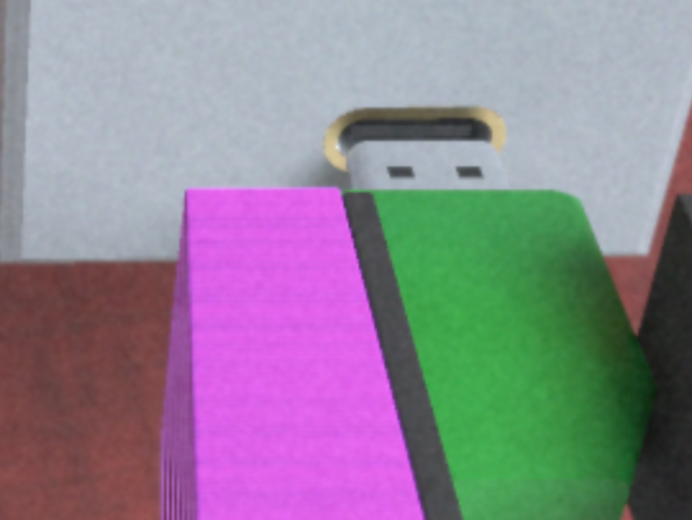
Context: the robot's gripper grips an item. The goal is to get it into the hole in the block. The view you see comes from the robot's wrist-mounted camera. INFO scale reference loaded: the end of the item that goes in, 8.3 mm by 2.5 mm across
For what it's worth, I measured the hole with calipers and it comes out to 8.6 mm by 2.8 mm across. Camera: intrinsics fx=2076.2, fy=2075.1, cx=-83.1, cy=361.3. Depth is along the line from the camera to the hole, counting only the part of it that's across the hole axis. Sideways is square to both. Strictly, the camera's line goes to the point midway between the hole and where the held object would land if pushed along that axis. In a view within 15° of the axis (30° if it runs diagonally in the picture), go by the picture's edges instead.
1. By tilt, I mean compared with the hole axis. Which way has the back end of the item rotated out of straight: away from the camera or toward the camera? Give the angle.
Toward the camera, 2°
